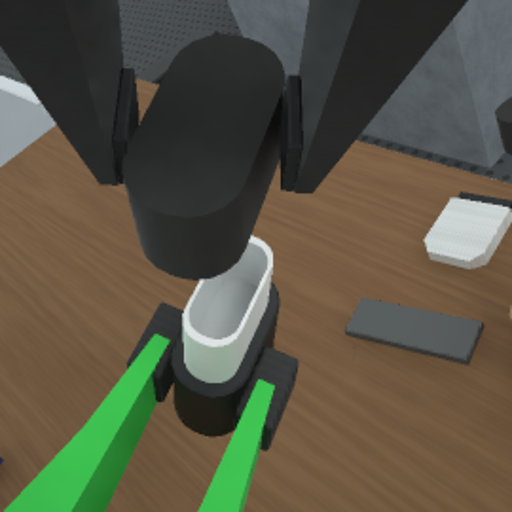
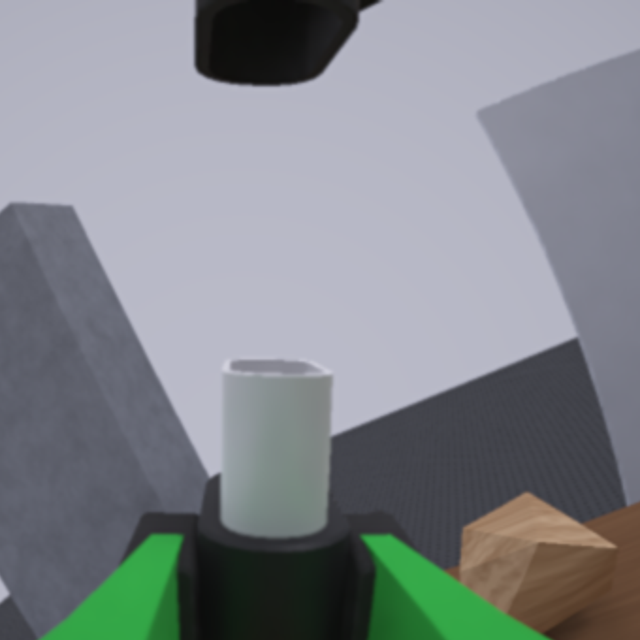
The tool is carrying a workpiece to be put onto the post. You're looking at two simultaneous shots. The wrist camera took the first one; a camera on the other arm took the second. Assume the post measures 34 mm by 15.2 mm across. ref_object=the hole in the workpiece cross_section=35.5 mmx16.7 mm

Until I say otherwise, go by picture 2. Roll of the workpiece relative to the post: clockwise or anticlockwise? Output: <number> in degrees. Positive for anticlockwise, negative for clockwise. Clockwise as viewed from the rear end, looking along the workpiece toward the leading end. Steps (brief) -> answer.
Across its leading end, its midline runs from (194, 46) to (338, 54)
Matched to the post, that would run from (194, 48) to (339, 53)
So it's rolled about 4° anticlockwise
Answer: 4
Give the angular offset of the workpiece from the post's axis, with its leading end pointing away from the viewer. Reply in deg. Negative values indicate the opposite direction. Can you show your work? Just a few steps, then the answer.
If it were straight, the workpiece would be seen about 118° from end-on
It's seen about 112° from end-on
Its rear end leans 118 - 112 = 6° toward the viewer, so its leading end points away from the viewer
Answer: 6
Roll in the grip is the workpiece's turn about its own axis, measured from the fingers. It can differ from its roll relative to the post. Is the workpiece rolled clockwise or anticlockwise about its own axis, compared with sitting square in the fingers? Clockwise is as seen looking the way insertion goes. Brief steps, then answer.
Across its leading end, its midline runs from (194, 46) to (338, 54)
Square in the fingers, that would run from (198, 38) to (329, 61)
So it's rolled about 18° clockwise
Answer: clockwise
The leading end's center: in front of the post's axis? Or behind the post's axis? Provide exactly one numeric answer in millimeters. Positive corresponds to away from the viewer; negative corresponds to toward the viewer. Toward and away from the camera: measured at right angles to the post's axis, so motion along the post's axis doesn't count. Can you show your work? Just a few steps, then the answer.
Picture 2: leading end at (267, 48), post at (273, 365)
Picture 1: leading end at (212, 190), post at (229, 287)
Let g be the gap along the axis, d the offset away from picture 2's camera, and s the offset to the right in picture 2
s ≈ -1.3 mm
In picture 2 it looks 47.7 mm out along the axis: 1.0 g + 0.07 d = 47.7
In picture 1 it looks 18.9 mm out along the axis: 0.51 g + 0.79 d - 0.36 s = 18.9
Solving: g = 48.2 mm, d = -7.8 mm
Answer: -7.8
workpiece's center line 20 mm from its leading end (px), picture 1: (207, 131)
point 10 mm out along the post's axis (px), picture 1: (230, 266)
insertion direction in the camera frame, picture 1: [-0.01, 0.65, 0.76]
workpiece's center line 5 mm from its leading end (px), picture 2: (267, 20)
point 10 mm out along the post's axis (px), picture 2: (274, 300)
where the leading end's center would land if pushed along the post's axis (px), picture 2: (264, 369)
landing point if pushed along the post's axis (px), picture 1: (210, 309)
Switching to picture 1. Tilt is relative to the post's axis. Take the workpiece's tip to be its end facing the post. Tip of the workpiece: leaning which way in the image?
Right
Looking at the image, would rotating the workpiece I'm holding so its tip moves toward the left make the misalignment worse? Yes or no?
No
